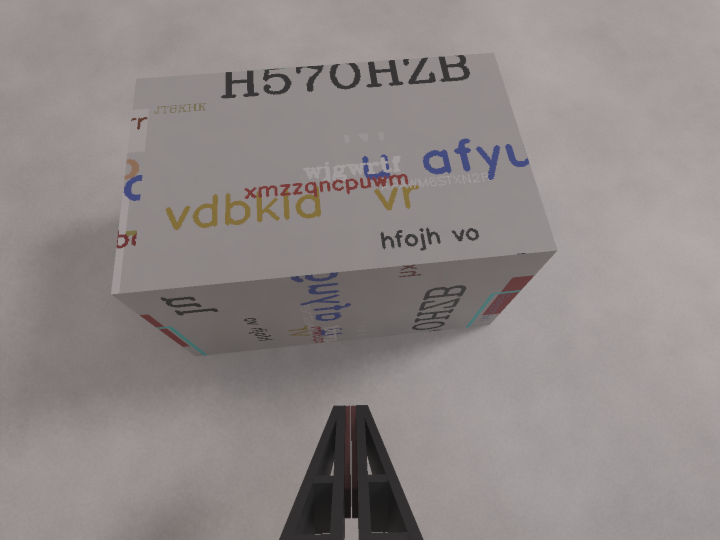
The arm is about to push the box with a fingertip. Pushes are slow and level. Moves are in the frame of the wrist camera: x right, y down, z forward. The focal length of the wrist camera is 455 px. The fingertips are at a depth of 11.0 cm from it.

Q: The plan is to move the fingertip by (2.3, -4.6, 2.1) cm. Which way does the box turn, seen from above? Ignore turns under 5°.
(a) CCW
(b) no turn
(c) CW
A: a
